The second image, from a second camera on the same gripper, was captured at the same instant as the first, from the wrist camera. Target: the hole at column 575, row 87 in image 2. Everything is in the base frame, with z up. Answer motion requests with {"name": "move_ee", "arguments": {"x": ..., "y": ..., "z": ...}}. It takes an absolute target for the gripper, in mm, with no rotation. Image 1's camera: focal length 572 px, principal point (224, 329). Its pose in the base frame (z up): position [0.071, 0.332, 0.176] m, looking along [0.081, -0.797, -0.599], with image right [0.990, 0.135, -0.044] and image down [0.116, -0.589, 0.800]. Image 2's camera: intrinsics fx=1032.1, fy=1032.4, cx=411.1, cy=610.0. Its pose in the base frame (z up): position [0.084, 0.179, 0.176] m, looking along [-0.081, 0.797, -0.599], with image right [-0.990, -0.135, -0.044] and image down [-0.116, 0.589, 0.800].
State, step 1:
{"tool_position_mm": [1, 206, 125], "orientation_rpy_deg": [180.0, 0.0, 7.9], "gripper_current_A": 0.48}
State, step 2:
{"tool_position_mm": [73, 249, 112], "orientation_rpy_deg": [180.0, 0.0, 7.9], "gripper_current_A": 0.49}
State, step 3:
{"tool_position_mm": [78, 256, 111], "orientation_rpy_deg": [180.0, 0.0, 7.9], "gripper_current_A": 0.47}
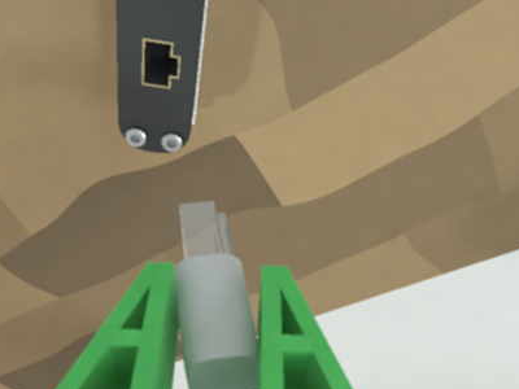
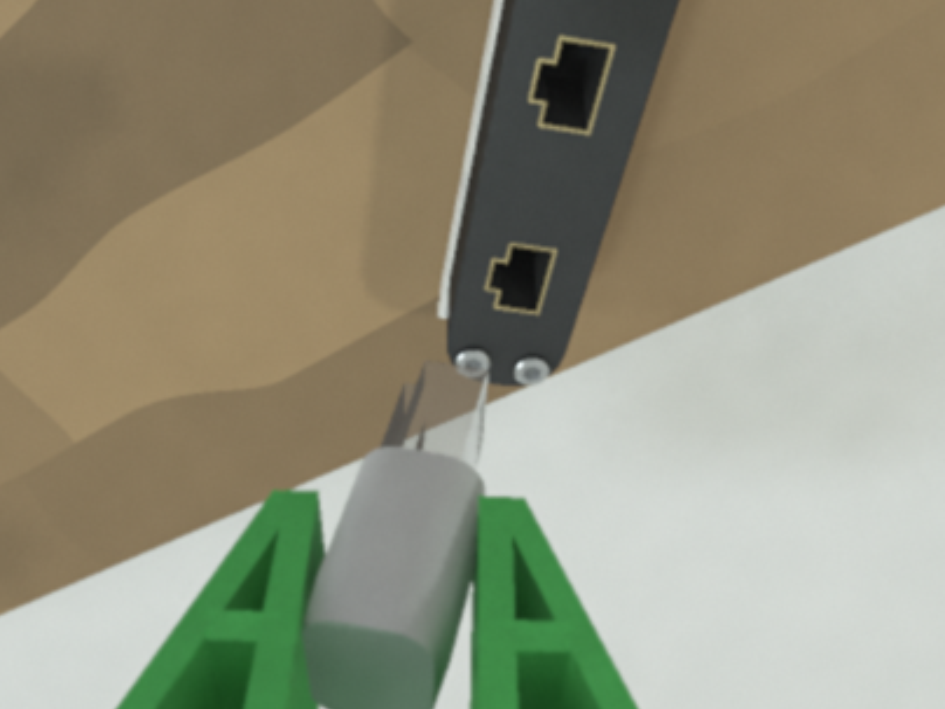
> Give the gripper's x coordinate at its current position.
78 mm
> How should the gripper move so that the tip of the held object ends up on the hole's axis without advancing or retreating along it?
{"name": "move_ee", "arguments": {"x": 63, "y": 251, "z": 111}}
